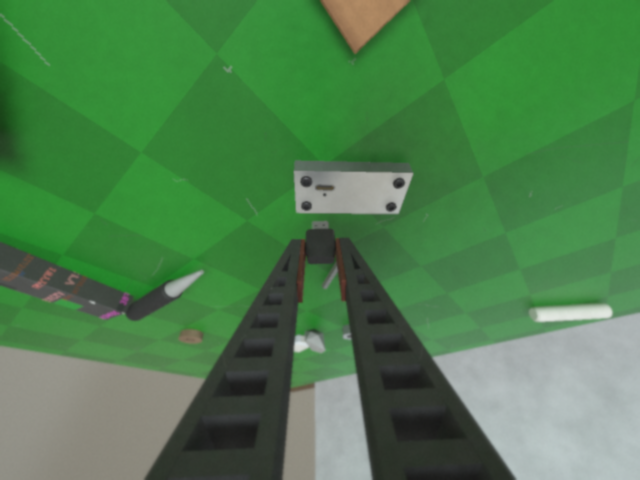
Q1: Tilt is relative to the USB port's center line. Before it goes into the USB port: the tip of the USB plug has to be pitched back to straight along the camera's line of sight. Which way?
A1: Toward the lens
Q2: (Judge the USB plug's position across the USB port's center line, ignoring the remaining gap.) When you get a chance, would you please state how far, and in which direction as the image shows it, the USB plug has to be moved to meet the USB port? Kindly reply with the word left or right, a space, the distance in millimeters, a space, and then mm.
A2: right 3 mm
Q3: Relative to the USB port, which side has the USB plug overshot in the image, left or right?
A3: Left
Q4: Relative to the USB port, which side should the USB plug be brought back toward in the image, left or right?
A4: Right
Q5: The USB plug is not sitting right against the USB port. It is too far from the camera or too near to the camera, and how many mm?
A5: Too far from the camera, by 10 mm.
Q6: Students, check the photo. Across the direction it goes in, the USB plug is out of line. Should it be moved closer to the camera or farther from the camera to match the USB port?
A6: Closer
